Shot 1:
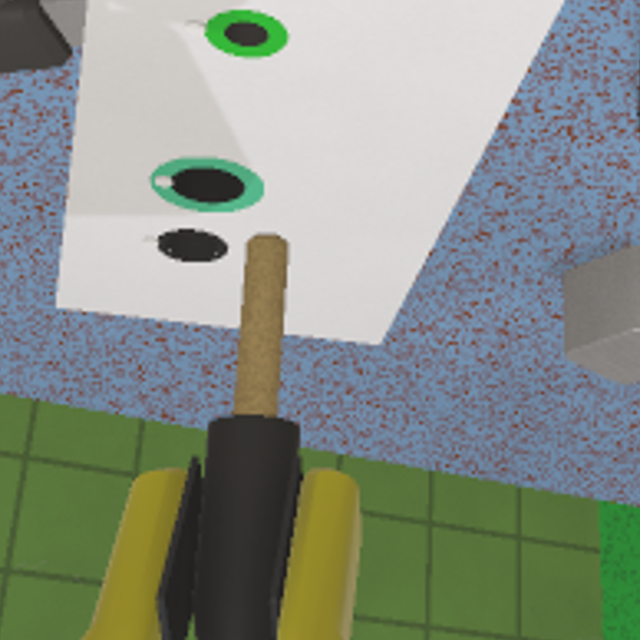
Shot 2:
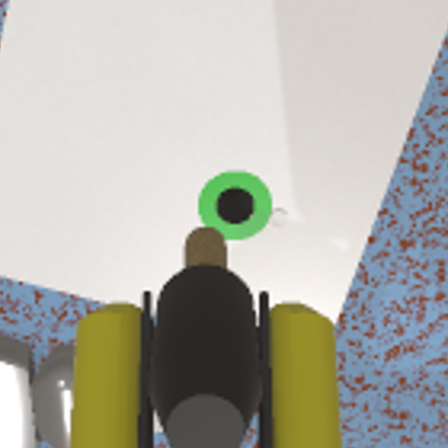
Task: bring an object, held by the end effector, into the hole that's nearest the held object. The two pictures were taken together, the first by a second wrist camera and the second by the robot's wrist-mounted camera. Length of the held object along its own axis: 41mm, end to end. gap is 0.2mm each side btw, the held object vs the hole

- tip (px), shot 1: x=268, y=238
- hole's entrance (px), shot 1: x=246, y=34
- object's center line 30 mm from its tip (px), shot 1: x=244, y=565
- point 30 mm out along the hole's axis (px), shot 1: x=216, y=311
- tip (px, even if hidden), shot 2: x=205, y=244
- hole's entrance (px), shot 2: x=235, y=205
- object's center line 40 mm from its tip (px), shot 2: x=205, y=426
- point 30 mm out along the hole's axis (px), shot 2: x=241, y=330
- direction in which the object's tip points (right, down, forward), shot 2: [0.00, -0.41, 0.91]
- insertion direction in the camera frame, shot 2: [0.00, -0.50, 0.86]
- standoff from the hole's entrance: 20.5 mm
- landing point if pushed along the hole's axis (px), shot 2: x=205, y=168
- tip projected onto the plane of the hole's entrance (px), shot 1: x=284, y=58
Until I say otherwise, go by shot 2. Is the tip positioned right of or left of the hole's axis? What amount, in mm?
left, 3.2 mm
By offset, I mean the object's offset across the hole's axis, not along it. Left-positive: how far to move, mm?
-3.2 mm
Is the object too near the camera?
Yes
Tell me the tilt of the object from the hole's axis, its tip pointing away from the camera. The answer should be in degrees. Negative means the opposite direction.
6
